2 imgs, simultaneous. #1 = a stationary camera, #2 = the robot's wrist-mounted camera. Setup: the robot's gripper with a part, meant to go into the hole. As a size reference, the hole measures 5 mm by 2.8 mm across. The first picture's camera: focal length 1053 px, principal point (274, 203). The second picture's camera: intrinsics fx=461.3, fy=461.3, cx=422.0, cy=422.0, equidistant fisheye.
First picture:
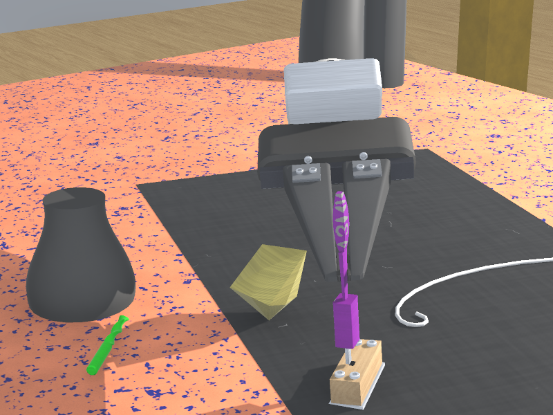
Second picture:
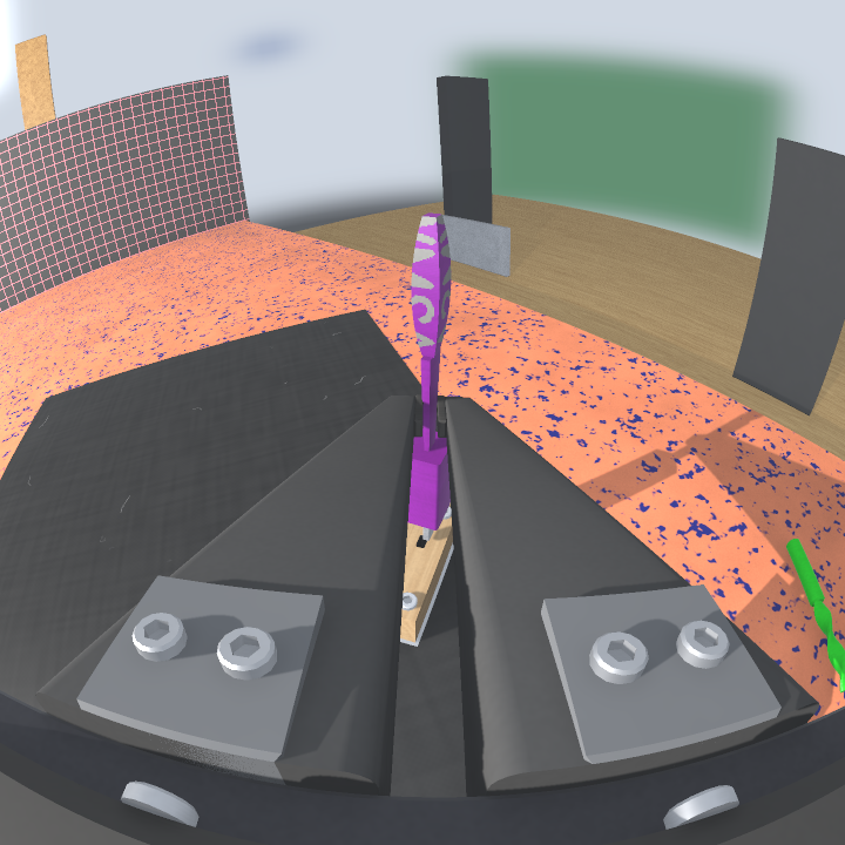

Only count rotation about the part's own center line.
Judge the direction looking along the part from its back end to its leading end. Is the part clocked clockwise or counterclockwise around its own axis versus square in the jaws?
Clockwise

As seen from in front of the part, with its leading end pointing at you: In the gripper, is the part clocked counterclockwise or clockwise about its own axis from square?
Counterclockwise

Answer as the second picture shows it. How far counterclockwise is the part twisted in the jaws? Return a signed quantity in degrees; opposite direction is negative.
-20
